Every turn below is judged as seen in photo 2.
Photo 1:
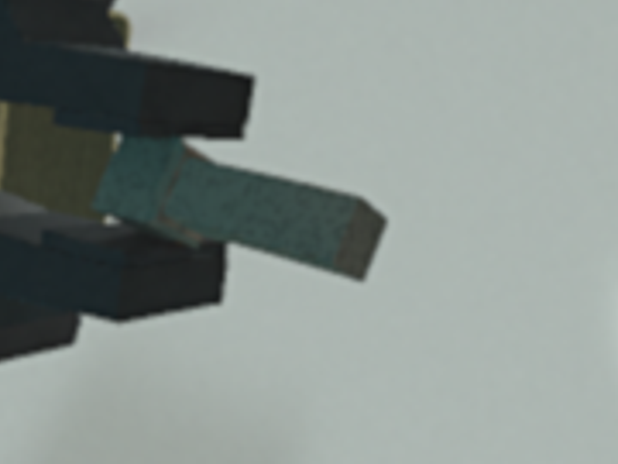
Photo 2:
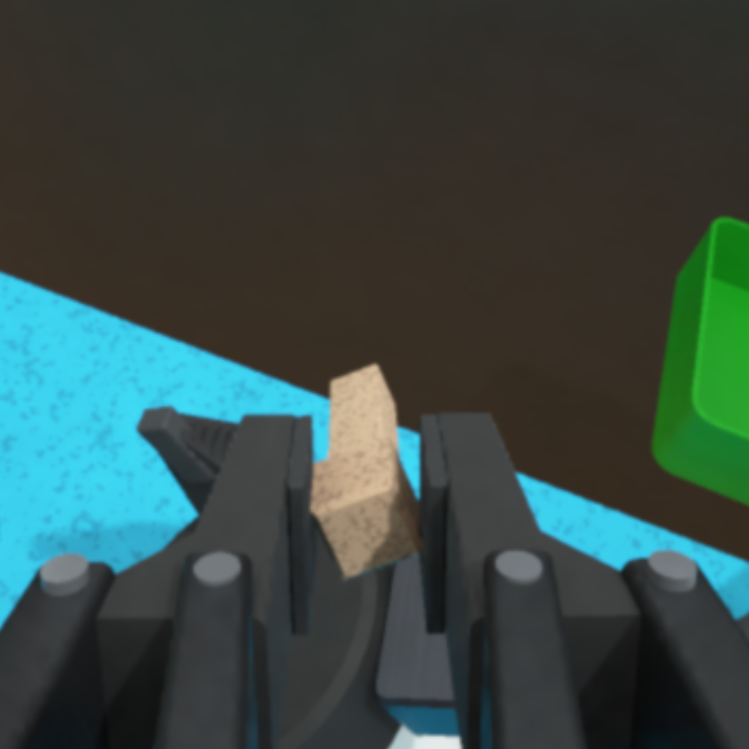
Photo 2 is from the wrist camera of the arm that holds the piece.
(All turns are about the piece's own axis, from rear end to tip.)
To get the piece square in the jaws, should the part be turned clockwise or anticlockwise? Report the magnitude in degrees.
22 degrees clockwise

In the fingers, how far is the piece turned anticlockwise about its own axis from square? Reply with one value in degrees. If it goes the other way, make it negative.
22
